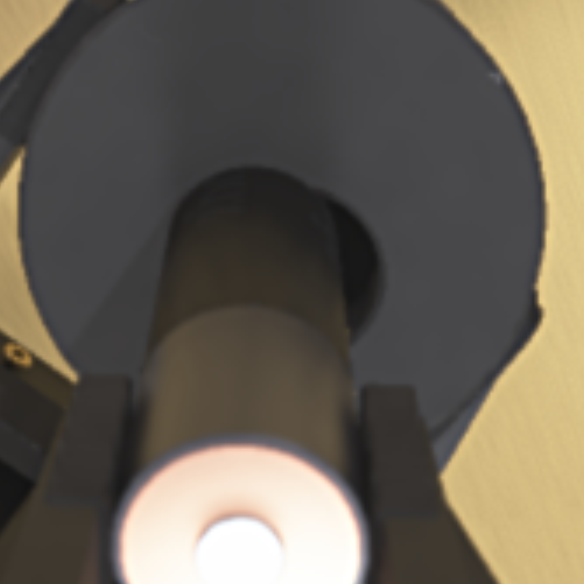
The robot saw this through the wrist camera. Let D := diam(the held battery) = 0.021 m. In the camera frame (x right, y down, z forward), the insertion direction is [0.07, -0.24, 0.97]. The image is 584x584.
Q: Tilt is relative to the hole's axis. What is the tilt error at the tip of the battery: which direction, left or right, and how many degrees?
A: Left, 3°

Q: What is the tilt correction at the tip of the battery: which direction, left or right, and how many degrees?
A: Right, 3°

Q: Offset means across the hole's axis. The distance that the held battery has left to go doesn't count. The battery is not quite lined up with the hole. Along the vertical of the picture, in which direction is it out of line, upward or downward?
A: Upward

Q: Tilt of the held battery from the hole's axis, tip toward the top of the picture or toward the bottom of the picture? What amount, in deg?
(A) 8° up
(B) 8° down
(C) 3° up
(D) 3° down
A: A
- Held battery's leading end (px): (252,246)
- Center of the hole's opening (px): (293,276)
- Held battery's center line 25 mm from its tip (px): (249,327)
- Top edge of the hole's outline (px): (294,191)
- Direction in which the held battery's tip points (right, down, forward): [0.02, -0.37, 0.93]
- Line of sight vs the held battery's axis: 21°
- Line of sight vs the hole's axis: 14°

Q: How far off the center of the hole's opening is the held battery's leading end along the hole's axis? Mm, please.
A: Hard to tell from nearly end-on: roughly 0 to 9 mm. A side view would settle it.
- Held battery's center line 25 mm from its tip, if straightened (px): (238,297)
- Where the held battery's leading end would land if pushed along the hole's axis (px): (253,240)
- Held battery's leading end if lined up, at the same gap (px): (292,282)
